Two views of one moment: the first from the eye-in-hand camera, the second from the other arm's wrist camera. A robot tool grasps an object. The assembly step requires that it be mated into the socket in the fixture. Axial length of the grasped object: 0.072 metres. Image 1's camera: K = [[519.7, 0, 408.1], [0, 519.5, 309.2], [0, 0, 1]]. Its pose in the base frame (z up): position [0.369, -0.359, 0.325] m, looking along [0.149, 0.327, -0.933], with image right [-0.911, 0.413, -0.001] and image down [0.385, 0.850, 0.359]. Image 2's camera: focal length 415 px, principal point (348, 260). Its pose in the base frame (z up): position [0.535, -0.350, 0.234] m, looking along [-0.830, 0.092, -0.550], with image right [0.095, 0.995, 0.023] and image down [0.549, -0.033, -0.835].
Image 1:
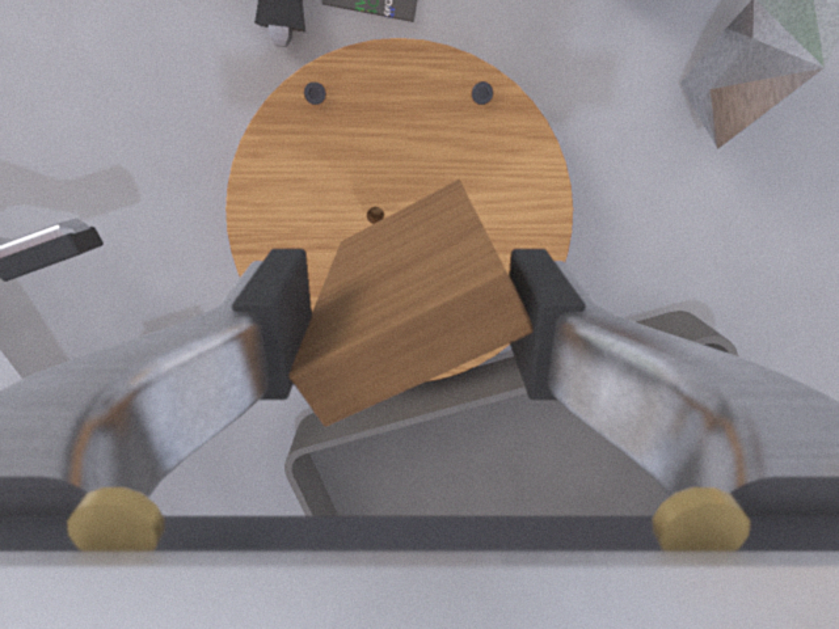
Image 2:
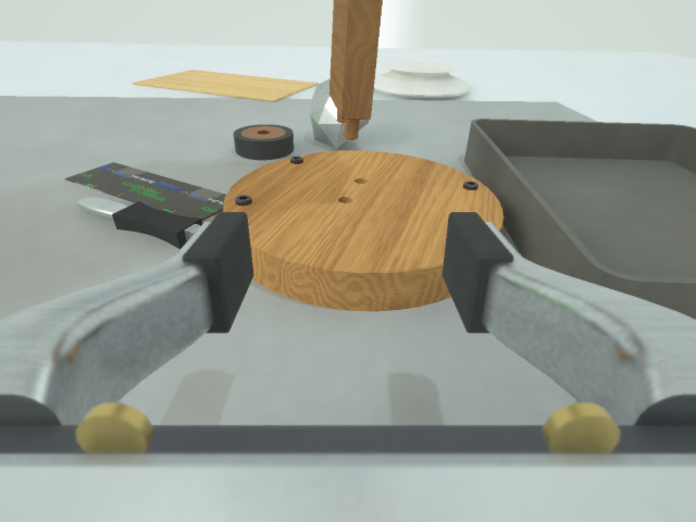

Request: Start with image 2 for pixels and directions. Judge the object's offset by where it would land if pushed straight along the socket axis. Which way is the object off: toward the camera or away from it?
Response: Away from the camera, 1.0 mm.
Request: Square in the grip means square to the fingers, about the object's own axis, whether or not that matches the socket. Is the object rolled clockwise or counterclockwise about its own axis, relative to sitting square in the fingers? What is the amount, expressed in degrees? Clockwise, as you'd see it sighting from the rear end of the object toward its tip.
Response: Counterclockwise, 28°
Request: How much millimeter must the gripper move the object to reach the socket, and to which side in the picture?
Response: 3.3 mm to the right
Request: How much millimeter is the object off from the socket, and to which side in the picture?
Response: 3.3 mm to the left
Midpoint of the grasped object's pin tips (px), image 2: (346, 129)
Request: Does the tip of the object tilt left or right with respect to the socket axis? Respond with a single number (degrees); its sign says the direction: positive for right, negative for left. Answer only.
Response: -3
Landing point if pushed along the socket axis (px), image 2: (345, 188)
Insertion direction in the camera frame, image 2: [-0.02, 0.83, 0.55]
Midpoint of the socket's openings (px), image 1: (408, 215)
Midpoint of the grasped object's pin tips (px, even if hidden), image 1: (408, 219)
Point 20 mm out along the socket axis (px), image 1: (408, 229)
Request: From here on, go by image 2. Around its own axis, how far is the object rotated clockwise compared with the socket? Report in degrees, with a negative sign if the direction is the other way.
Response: -28
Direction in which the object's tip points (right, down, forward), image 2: [-0.07, 0.82, 0.56]
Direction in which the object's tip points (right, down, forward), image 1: [0.00, -0.41, 0.91]
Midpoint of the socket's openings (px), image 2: (353, 190)
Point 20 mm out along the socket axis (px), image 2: (354, 140)
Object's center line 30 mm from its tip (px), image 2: (353, 39)
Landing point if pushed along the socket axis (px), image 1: (408, 204)
